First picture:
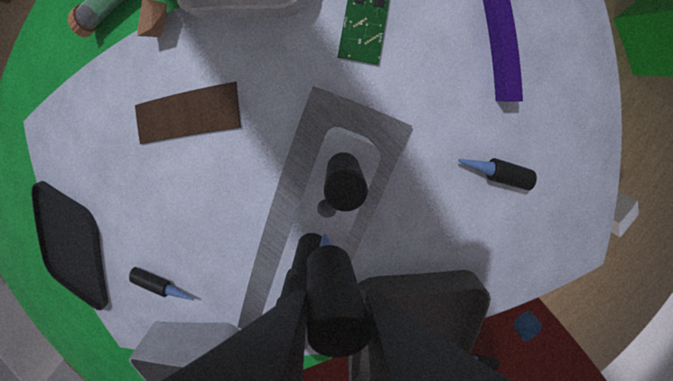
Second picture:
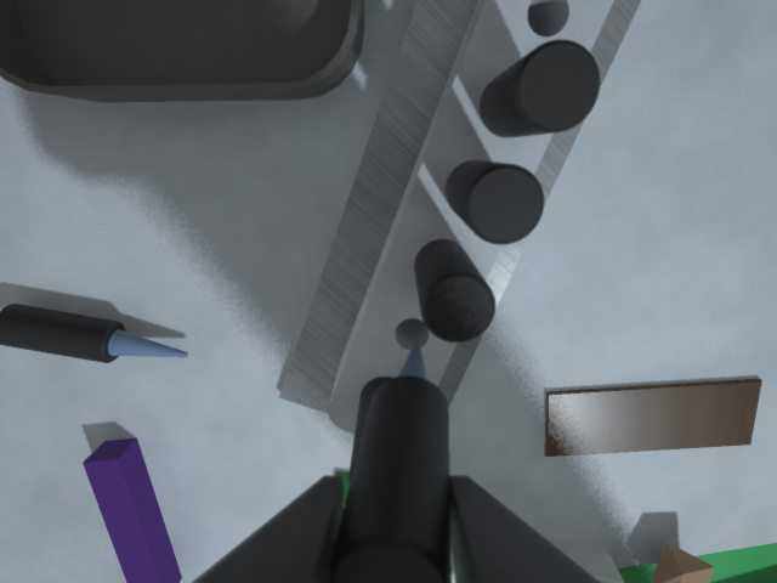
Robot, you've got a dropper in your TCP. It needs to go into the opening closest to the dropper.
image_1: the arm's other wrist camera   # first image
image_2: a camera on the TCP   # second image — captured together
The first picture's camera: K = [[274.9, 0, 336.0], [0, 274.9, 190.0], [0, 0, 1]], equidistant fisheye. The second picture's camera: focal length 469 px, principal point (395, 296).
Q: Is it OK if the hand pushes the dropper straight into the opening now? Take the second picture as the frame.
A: Not yet. Swing the dropper's tail end 6° right and 4° toward the camera, pivoting on its tip. Move the dropper 1 mm left and 6 mm away from the camera. Then push it straight in.
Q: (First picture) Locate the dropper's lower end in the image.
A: (324, 235)
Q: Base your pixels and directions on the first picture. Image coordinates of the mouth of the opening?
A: (326, 208)
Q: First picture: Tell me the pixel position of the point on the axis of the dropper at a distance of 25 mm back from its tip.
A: (327, 258)
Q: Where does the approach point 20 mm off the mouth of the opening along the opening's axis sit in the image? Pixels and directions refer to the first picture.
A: (325, 222)
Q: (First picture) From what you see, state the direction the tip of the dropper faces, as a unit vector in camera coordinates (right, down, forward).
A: [-0.10, -0.23, 0.97]
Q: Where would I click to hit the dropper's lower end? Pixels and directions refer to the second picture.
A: (416, 346)
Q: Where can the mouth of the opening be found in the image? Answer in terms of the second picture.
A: (412, 334)
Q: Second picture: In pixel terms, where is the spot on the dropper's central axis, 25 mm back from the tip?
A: (411, 394)
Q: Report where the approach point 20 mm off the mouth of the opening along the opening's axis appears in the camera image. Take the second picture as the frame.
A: (414, 359)
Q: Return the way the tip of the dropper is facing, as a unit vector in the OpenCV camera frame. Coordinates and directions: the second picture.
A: [0.10, -0.36, 0.93]
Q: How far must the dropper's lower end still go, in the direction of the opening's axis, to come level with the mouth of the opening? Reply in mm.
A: 24 mm
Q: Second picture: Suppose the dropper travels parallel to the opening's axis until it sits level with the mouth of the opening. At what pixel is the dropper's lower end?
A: (413, 318)
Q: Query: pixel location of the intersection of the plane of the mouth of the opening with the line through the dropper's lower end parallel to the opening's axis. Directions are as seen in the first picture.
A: (326, 217)
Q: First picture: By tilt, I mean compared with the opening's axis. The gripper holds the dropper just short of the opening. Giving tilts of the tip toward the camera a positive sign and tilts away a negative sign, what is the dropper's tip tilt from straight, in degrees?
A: -5°
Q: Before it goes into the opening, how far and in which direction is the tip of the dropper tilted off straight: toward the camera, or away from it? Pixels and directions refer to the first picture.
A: 5° away from the camera
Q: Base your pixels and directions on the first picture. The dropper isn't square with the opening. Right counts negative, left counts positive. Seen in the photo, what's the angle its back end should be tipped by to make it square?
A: 5°
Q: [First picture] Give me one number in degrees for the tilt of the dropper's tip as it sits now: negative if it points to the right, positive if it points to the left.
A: +5°
